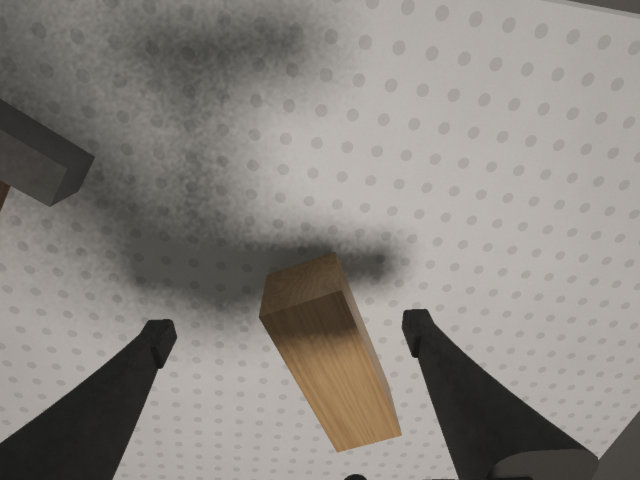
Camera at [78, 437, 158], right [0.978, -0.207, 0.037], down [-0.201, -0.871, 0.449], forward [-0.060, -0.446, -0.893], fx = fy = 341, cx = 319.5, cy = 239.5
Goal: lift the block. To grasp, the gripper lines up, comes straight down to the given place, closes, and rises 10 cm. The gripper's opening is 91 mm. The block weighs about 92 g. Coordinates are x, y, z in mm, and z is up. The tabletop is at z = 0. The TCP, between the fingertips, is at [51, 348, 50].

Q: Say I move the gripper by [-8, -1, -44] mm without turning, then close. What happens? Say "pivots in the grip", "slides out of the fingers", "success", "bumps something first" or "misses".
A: slides out of the fingers
